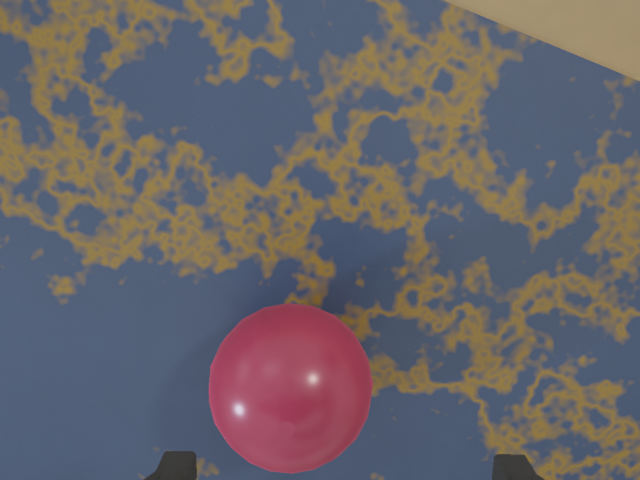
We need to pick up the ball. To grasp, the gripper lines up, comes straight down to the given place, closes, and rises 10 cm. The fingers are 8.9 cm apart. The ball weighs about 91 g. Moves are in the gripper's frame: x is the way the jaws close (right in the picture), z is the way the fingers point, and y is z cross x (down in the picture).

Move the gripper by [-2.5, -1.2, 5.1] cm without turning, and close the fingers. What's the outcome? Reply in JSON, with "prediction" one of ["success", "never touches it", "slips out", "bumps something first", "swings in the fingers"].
{"prediction": "slips out"}

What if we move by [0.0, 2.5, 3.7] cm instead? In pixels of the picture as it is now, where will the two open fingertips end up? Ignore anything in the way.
[220, 465] and [457, 468]
